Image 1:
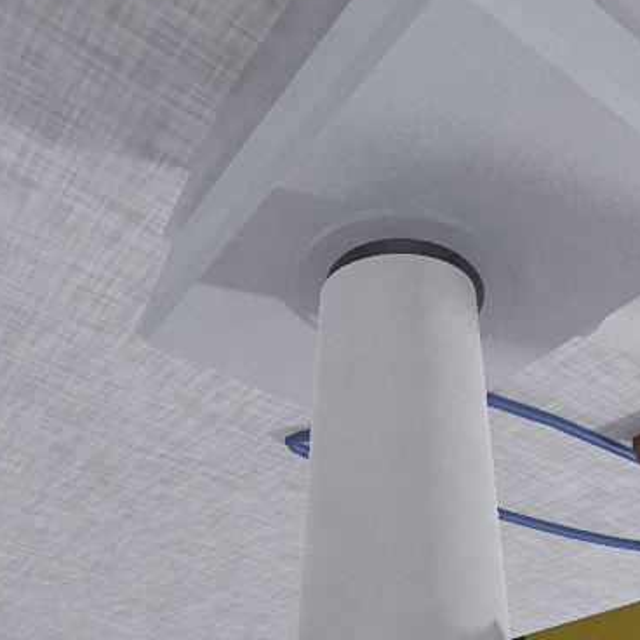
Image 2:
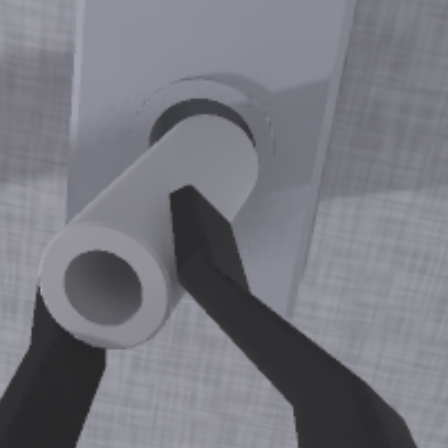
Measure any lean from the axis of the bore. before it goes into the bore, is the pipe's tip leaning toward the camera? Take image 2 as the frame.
no
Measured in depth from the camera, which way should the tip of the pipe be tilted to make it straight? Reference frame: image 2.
Toward the camera
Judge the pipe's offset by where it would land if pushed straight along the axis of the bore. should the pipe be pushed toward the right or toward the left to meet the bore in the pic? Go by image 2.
toward the left
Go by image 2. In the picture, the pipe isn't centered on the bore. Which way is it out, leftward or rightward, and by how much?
Rightward, 2 mm
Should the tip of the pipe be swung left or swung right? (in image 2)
It should be swung left.
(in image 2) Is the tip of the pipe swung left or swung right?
It's swung right.
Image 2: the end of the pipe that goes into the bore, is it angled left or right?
right
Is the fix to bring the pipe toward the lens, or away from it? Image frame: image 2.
Toward the lens, 1 mm.
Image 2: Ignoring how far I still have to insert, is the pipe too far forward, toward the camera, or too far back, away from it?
It's too far back.
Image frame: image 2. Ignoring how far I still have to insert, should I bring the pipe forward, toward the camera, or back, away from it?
I should bring it forward.
